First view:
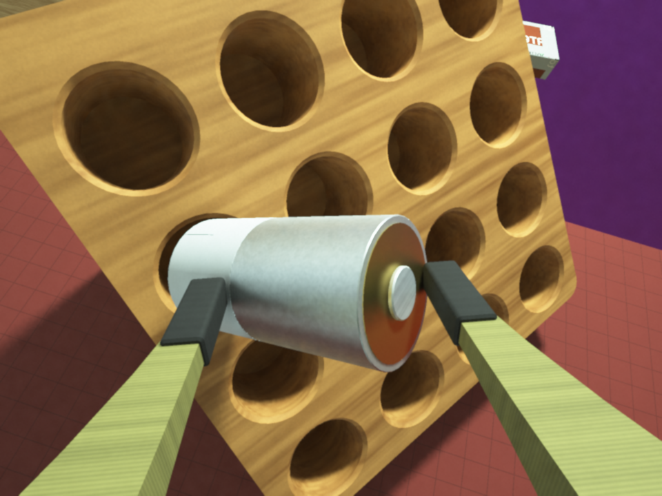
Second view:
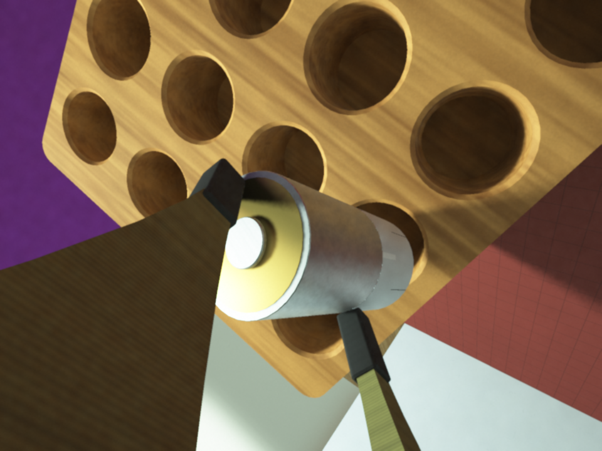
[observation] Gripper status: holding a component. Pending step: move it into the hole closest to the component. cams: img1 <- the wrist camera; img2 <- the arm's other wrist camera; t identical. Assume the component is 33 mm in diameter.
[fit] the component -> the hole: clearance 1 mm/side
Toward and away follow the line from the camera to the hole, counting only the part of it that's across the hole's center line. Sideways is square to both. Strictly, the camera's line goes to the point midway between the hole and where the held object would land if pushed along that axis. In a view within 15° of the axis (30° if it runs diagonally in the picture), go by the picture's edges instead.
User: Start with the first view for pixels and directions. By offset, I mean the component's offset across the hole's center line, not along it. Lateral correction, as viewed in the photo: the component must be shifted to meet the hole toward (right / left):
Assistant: Right

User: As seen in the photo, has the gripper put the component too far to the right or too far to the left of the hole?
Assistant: It has put it too far to the left.

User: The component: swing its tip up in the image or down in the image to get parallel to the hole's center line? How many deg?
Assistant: 4° up

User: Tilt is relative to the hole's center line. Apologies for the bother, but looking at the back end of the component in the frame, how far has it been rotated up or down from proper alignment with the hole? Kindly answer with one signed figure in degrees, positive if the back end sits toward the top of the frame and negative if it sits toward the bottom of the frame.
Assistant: +4°

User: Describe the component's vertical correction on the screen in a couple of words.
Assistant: Move it down

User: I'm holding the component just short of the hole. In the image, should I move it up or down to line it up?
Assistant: down

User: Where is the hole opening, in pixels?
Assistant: (215, 269)

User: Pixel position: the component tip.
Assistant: (217, 273)

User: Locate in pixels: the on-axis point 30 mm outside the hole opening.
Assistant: (234, 291)

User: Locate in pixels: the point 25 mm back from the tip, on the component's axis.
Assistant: (276, 279)

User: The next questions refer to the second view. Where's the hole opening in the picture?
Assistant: (376, 246)

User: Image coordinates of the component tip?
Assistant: (368, 262)

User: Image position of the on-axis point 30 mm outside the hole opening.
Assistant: (359, 277)

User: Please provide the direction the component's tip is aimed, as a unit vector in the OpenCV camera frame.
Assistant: [0.59, 0.16, 0.79]

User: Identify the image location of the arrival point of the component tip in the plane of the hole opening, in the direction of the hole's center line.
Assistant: (374, 251)

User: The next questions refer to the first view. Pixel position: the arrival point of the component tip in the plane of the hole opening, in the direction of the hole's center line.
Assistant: (210, 265)
